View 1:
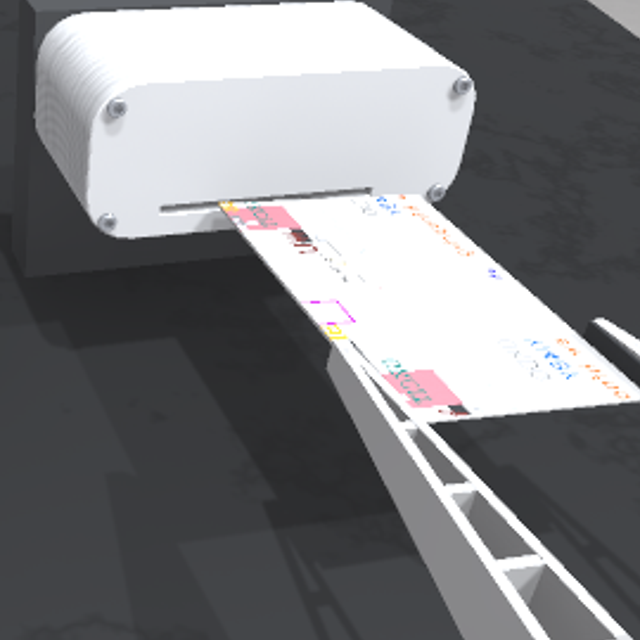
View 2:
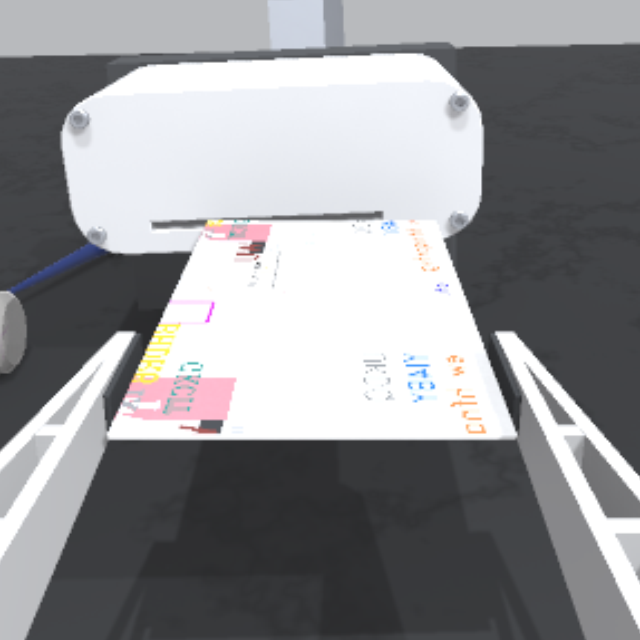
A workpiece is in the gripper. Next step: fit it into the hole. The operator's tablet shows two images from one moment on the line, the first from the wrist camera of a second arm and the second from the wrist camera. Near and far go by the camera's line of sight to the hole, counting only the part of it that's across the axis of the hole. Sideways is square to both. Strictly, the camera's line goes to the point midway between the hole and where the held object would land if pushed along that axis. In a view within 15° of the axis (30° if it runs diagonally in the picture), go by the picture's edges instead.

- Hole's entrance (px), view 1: [268, 201]
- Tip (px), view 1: [320, 200]
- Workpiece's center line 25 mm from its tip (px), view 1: [369, 250]
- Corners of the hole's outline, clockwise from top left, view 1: [161, 206], [371, 188], [369, 196], [160, 215]
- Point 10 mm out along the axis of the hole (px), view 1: [285, 220]
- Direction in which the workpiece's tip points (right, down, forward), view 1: [-0.26, -0.52, 0.81]
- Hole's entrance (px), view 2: [266, 221]
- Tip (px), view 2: [321, 222]
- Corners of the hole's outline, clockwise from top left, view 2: [151, 222], [381, 212], [381, 221], [152, 231]
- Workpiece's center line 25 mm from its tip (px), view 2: [320, 262]
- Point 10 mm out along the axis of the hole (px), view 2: [262, 236]
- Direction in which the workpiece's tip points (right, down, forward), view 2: [0.00, -0.30, 0.95]
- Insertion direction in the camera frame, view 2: [0.00, -0.30, 0.95]
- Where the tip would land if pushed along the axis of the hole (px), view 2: [322, 220]
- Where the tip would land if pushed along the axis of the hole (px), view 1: [318, 197]

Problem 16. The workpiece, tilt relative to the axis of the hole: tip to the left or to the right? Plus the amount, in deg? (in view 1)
0 degrees

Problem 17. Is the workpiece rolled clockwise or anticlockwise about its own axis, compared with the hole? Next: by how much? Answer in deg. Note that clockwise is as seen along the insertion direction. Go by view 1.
3 degrees clockwise

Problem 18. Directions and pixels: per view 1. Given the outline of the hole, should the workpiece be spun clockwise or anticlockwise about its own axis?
Anticlockwise

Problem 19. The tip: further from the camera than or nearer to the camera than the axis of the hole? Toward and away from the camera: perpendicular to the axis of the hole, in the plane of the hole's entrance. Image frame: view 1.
Further

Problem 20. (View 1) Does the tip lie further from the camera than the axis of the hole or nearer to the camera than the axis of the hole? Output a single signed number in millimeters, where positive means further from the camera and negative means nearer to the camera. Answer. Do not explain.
10
